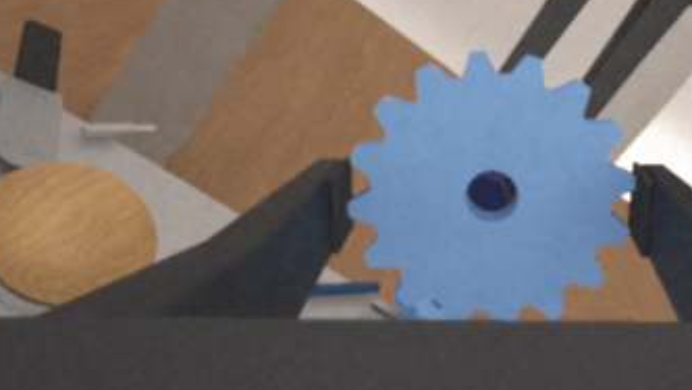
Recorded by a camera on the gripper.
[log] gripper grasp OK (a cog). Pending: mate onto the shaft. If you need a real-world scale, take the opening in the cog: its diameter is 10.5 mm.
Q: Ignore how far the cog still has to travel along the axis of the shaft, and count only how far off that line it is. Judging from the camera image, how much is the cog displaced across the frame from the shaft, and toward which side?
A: 1.9 mm toward the right
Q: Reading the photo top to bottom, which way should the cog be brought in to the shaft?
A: Toward the bottom
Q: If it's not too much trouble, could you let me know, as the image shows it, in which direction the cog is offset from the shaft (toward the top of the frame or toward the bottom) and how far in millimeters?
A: Toward the top of the frame, 3.2 mm
